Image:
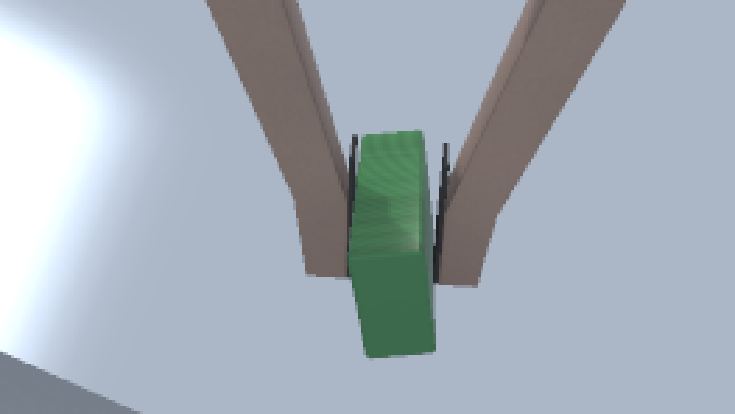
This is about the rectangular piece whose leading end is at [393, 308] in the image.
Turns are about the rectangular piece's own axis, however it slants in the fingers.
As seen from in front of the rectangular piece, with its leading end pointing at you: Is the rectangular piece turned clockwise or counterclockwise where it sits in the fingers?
counterclockwise
